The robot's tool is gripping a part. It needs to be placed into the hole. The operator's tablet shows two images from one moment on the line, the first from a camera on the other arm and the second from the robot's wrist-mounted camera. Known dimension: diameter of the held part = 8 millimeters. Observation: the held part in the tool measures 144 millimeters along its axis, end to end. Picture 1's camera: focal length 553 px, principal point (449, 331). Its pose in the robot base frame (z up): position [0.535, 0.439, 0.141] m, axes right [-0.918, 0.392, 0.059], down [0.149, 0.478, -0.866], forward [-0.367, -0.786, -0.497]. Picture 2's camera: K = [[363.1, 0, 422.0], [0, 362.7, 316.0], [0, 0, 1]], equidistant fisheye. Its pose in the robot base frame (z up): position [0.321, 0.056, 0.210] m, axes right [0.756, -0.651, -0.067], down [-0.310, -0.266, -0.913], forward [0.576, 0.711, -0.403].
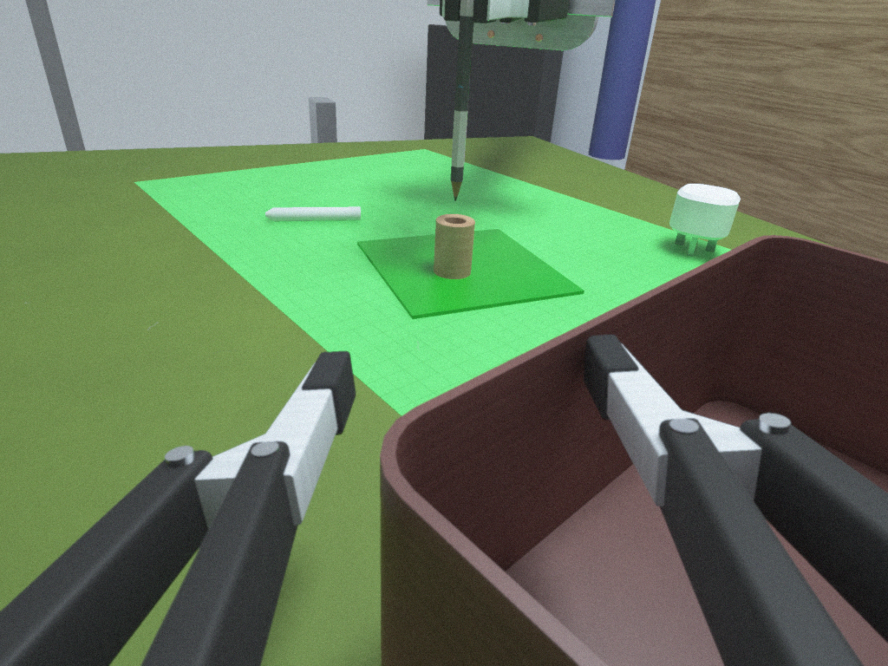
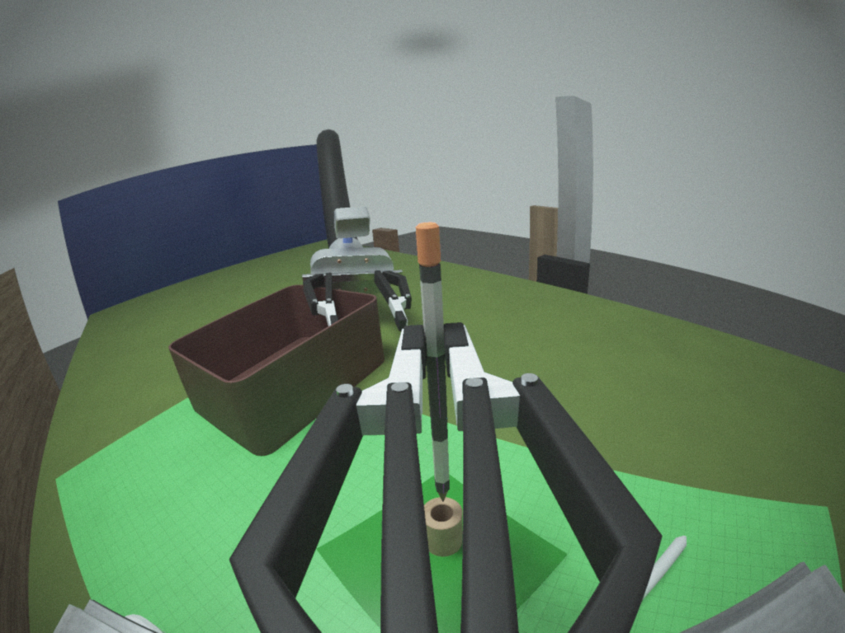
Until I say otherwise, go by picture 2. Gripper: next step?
It's lined up and straight, so push it straight in.
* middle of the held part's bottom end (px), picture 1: (455, 201)
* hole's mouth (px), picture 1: (455, 220)
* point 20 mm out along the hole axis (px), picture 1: (457, 186)
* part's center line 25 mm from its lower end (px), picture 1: (458, 157)
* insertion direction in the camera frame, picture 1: [-0.06, 0.87, 0.50]
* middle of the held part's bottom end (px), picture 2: (443, 501)
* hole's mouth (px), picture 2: (441, 512)
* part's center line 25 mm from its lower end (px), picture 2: (441, 472)
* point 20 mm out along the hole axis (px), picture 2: (440, 491)
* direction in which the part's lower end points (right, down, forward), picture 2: [0.07, 0.91, 0.40]
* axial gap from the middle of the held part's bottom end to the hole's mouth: 11.2 mm
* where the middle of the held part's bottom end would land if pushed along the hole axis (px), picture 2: (443, 512)
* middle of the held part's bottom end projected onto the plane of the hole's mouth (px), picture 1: (454, 219)
